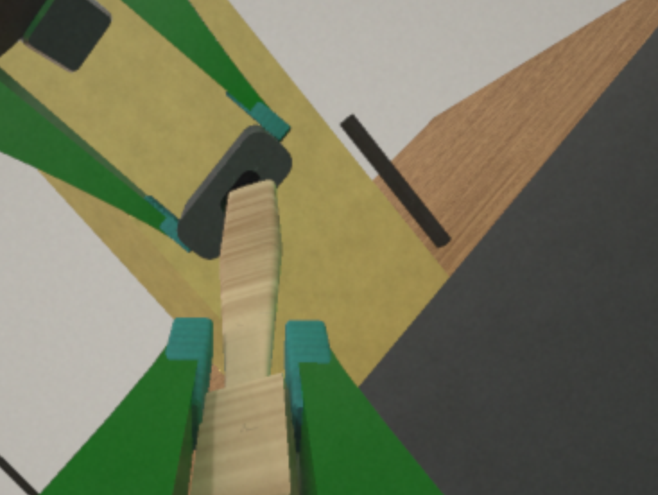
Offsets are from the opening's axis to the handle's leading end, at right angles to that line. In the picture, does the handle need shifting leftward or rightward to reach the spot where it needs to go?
It needs shifting leftward.

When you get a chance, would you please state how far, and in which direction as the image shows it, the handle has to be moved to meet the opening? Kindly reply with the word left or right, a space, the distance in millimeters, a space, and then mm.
left 2.9 mm

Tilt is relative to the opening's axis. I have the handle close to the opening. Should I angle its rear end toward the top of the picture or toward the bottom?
Top

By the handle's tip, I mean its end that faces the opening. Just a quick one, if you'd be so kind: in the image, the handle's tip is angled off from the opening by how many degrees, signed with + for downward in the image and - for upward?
-6°

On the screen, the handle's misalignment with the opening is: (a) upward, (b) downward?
(a) upward

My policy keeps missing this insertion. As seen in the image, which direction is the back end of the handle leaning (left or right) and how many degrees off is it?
Left, 2 degrees

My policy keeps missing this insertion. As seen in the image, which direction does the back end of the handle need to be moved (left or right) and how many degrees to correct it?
Right, 2 degrees

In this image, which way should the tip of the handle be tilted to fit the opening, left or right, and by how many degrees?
Left, 2 degrees

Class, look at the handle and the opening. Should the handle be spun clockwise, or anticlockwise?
anticlockwise

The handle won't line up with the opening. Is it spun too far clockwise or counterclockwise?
It's spun 33° too far clockwise.

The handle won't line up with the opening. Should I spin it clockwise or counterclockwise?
Spin it 33° counterclockwise.

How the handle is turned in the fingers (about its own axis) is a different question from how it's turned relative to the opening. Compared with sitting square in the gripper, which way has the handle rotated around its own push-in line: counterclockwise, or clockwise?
It has rotated counterclockwise, by 19 degrees.

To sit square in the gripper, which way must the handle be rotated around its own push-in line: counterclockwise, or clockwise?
It must be rotated clockwise, by 19 degrees.

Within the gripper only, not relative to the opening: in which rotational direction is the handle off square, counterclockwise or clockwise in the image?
Counterclockwise
